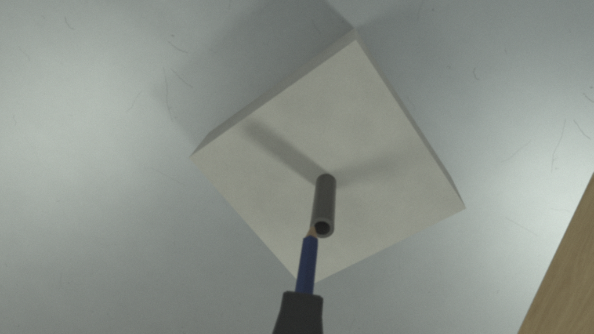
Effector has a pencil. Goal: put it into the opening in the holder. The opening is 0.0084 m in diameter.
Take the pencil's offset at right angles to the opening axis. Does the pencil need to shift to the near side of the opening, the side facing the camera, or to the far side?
far
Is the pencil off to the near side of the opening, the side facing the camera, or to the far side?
near
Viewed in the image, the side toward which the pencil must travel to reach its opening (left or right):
Right
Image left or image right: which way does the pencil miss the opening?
Image left
